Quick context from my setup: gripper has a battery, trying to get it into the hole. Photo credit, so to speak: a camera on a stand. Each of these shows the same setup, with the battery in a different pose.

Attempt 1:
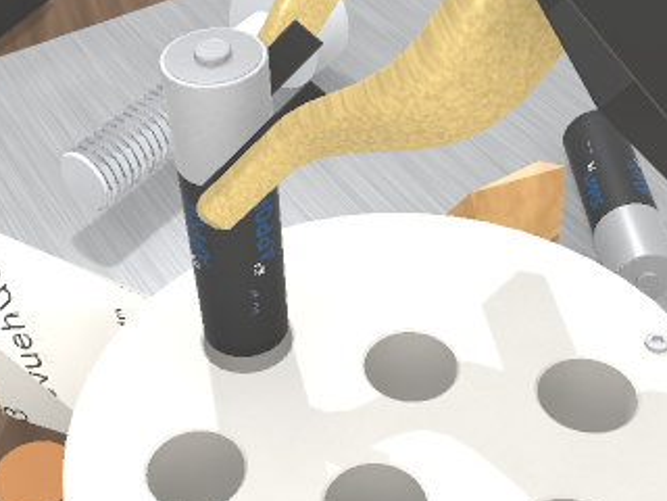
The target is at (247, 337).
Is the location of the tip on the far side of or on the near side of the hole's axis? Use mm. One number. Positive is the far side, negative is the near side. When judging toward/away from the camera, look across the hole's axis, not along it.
0.0

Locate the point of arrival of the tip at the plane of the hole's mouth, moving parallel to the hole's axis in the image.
(247, 337)

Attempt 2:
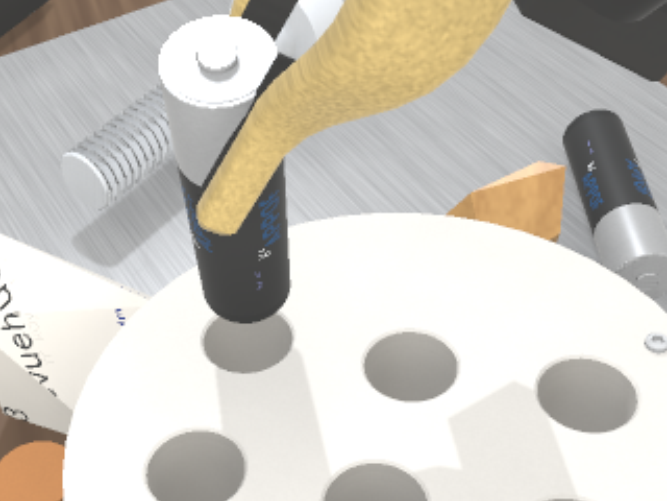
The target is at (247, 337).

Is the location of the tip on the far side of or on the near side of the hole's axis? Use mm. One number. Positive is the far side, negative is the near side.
1.4

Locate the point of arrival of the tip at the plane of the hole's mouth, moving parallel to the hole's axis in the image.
(252, 332)

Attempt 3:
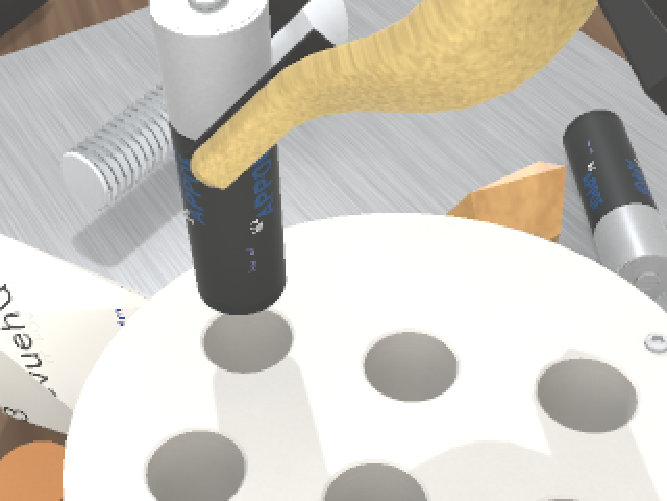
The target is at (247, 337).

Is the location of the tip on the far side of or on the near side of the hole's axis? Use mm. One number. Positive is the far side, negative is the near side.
-0.4

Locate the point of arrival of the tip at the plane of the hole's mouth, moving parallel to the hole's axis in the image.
(248, 338)

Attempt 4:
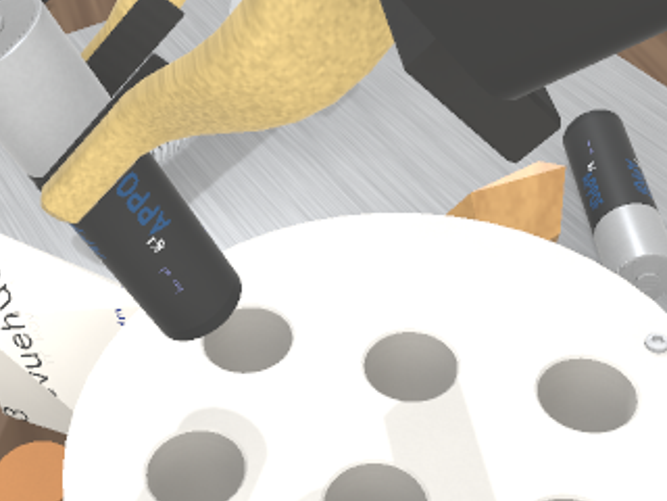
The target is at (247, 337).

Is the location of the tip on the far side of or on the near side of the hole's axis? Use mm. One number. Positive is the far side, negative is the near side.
-11.1

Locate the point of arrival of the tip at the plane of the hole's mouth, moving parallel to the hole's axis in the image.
(213, 381)

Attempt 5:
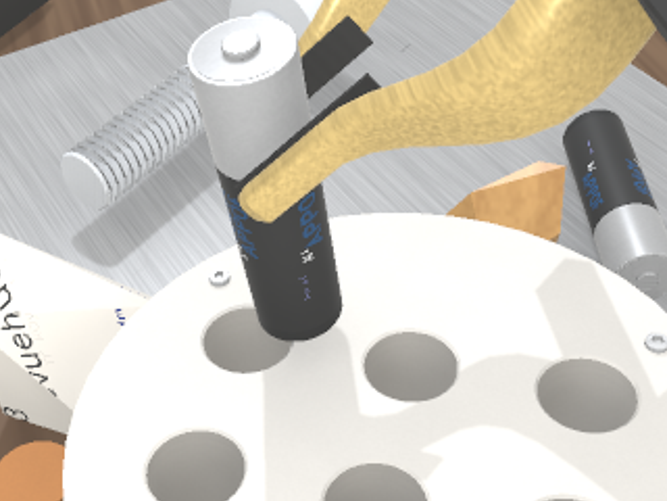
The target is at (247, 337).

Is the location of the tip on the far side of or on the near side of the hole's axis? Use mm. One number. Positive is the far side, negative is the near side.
0.5

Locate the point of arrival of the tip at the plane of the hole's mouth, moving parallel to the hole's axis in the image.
(301, 330)

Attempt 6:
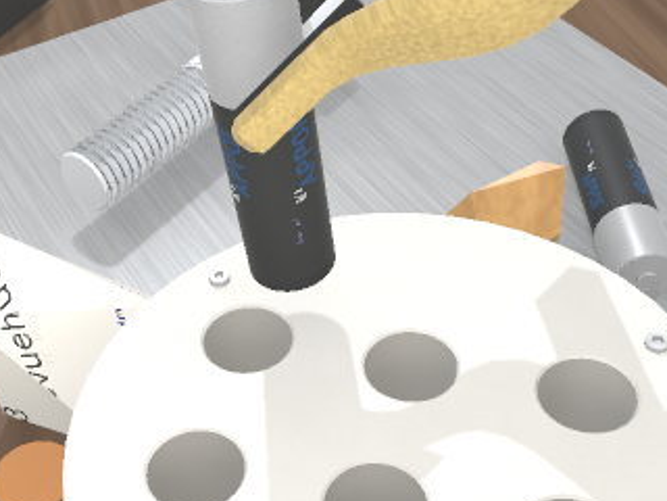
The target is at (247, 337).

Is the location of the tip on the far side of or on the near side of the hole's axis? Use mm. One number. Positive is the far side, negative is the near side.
6.8

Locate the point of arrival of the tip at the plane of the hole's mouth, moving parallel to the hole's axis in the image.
(295, 310)

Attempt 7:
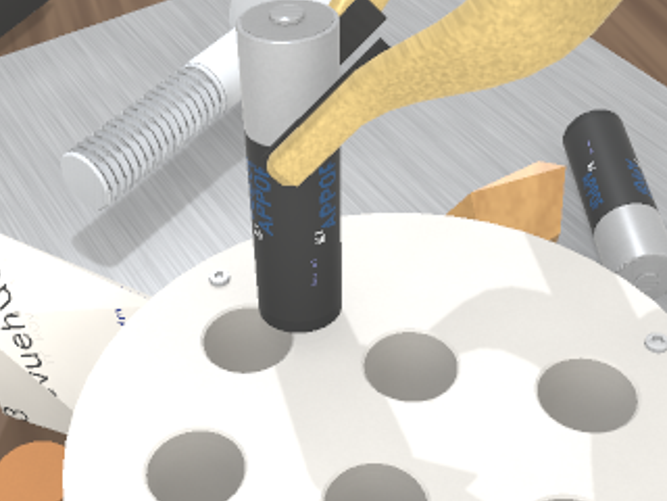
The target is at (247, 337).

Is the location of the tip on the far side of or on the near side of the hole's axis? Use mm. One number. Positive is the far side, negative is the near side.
5.9

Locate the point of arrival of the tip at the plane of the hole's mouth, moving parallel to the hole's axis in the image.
(300, 313)

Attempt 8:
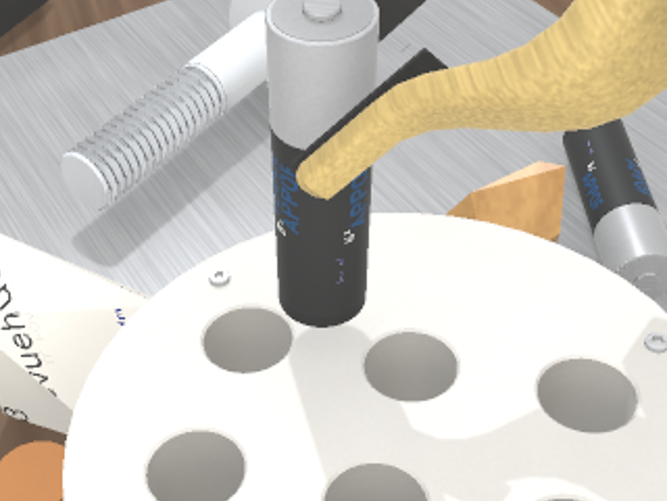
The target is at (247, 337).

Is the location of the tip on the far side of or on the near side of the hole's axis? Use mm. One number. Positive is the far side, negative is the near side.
0.3

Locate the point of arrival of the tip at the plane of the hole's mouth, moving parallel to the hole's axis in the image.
(323, 330)
